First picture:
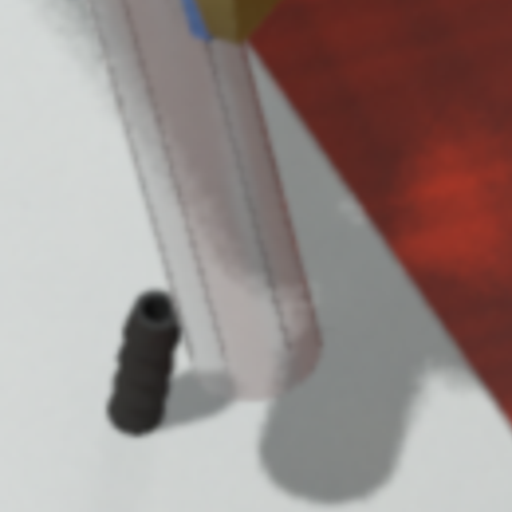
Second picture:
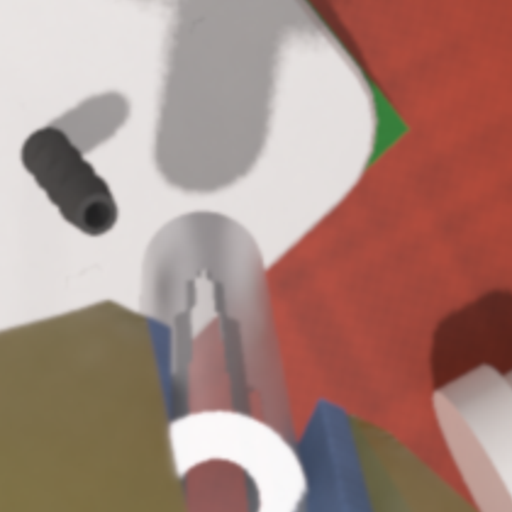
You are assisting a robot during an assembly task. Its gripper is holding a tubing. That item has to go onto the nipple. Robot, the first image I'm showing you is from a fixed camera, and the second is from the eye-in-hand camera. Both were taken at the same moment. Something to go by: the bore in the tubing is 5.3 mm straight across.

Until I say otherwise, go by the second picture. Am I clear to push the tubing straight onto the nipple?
Not yet. Swing the tubing's back end 19 degrees right and 9 degrees down in the image, pivoting on its leading end. Shift the tubing 8.5 mm left and 5.0 mm up in the image. Then guide it straight on.
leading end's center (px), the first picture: (257, 354)
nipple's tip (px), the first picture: (157, 309)
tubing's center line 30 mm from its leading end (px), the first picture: (185, 93)
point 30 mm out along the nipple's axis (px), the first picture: (200, 104)
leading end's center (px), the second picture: (202, 271)
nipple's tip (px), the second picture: (97, 215)
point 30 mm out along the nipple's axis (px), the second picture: (219, 365)
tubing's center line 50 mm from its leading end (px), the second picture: (215, 481)
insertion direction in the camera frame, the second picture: [-0.33, -0.15, 0.93]
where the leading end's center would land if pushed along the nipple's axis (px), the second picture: (189, 256)
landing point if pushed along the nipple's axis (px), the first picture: (251, 377)

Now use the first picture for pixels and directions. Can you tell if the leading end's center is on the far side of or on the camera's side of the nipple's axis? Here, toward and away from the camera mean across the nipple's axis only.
camera's side
